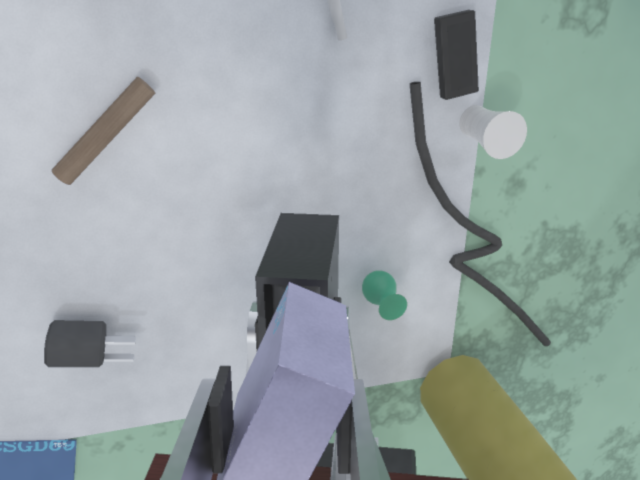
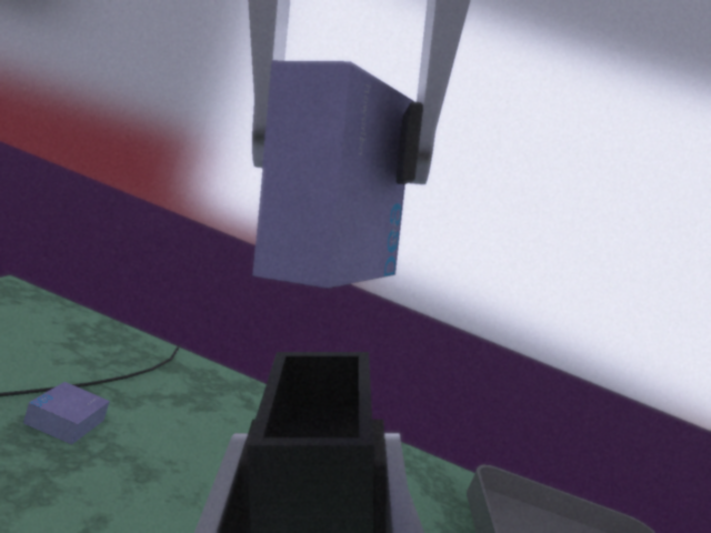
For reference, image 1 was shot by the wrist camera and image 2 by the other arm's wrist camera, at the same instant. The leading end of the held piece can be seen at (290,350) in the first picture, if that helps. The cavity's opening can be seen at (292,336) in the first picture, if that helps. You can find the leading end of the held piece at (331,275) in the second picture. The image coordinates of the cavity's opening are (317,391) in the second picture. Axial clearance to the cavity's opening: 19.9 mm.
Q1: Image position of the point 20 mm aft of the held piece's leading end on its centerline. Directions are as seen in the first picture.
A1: (285,396)
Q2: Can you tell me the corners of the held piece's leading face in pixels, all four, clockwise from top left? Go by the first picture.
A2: (289,281), (345,305), (290,413), (237,393)
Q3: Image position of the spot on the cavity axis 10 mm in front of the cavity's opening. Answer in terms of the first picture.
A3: (287,358)
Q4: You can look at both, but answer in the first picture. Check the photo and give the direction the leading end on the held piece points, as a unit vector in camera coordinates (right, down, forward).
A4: [0.00, -0.32, 0.95]
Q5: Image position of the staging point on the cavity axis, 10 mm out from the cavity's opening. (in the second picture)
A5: (316,341)
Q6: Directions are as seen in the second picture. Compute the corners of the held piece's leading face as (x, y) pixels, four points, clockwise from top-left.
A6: (252,276), (334,266), (395,275), (328,288)
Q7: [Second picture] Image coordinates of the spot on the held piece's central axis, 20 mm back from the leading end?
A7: (341,174)
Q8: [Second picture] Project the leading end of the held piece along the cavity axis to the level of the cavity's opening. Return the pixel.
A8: (332,368)
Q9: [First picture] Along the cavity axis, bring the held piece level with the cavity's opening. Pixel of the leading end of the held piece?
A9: (300,306)
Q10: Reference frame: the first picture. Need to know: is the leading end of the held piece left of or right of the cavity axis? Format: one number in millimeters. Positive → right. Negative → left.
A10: 0
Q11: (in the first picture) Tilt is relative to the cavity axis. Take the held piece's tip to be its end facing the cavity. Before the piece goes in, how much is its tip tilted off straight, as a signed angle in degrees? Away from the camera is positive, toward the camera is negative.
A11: +10°
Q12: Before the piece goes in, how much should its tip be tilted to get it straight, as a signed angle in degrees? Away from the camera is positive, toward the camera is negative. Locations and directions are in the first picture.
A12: -10°
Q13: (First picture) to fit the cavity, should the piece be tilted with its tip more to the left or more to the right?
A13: right
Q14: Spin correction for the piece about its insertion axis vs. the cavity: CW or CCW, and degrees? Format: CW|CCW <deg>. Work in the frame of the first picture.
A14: CCW 24
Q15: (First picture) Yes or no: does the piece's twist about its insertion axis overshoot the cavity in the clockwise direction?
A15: Yes
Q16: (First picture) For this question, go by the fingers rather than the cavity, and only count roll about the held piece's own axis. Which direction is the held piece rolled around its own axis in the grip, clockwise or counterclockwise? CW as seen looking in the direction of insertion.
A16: Clockwise
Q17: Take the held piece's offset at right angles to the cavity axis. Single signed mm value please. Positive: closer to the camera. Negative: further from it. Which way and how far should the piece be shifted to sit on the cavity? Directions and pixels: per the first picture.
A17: -11
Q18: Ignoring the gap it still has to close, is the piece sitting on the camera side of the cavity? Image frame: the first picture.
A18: Yes
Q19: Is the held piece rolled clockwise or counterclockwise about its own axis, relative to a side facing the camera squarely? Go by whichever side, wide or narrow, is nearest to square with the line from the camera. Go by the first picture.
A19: Clockwise
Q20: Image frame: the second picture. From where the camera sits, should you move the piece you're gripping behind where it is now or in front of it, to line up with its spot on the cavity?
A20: In front
